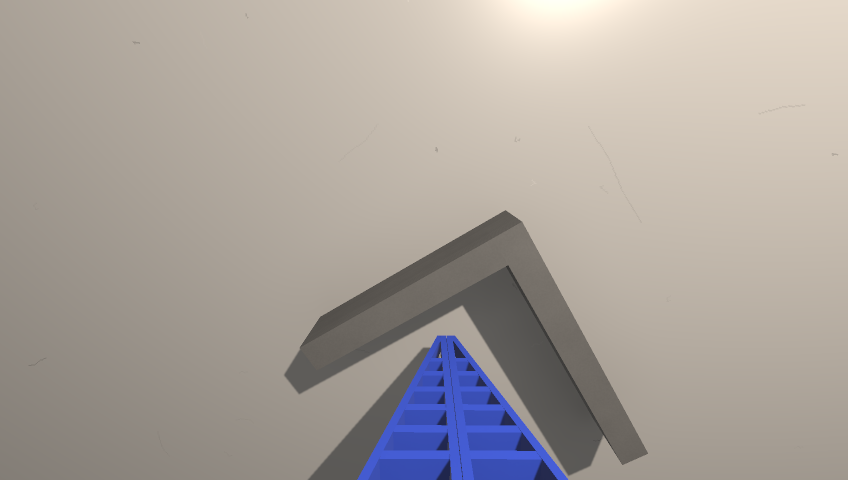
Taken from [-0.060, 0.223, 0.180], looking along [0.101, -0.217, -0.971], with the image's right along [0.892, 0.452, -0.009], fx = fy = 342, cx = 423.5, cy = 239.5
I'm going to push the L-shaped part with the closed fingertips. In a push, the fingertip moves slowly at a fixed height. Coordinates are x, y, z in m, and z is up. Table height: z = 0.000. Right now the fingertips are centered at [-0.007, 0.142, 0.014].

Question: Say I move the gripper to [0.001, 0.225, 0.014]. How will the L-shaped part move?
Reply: It slides, and turns clockwise by about 20° (seen from above).

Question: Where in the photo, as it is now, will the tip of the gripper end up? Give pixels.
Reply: [539, 209]
